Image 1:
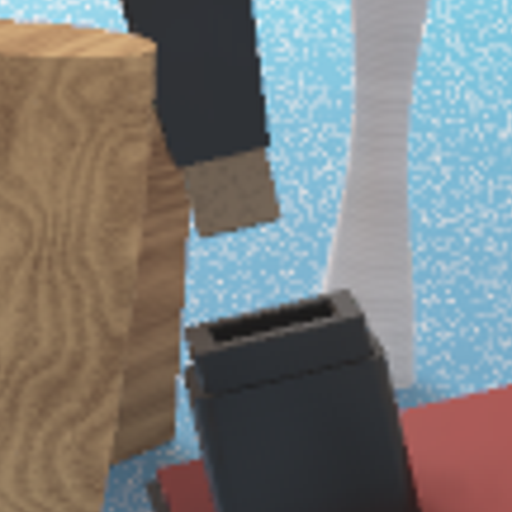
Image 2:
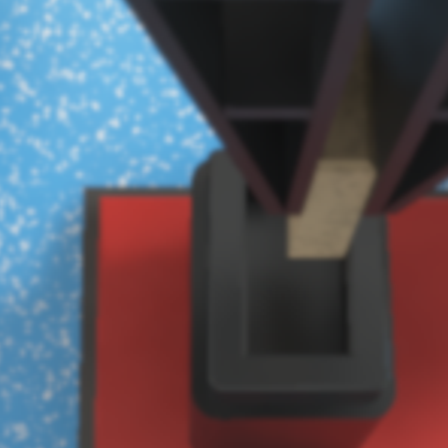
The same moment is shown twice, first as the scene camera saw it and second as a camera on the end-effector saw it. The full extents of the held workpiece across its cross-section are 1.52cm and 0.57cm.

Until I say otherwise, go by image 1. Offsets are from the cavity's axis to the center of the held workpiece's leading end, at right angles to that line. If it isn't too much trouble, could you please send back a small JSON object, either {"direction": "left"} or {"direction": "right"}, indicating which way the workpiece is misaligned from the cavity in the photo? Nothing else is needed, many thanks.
{"direction": "left"}
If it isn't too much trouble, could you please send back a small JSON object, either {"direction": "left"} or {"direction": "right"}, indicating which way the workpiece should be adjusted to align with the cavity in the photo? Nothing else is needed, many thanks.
{"direction": "right"}
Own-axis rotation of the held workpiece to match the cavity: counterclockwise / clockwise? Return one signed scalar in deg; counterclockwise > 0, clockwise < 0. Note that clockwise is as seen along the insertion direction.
0
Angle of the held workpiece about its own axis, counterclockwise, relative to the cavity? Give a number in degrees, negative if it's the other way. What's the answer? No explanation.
0
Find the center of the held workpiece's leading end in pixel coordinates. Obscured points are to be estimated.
[239, 227]
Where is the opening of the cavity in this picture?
[272, 320]
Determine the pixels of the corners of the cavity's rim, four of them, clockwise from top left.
[209, 326], [326, 299], [337, 314], [217, 342]
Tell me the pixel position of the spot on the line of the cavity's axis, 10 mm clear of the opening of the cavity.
[260, 267]
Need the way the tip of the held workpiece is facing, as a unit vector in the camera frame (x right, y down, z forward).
[0.23, 0.97, 0.10]
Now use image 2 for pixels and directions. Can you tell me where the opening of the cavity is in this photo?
[297, 265]
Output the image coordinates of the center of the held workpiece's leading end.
[313, 192]
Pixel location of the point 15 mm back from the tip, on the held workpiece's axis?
[330, 133]
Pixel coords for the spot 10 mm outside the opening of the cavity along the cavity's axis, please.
[305, 236]
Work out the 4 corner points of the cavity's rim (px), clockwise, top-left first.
[245, 181], [344, 181], [350, 352], [247, 352]
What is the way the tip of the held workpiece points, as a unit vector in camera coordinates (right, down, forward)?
[-0.05, 0.27, 0.96]
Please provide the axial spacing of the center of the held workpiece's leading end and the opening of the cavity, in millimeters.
17.9 mm
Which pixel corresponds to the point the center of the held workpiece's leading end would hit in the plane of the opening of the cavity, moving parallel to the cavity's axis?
[298, 248]
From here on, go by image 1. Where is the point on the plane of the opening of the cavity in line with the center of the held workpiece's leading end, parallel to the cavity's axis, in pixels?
[261, 323]
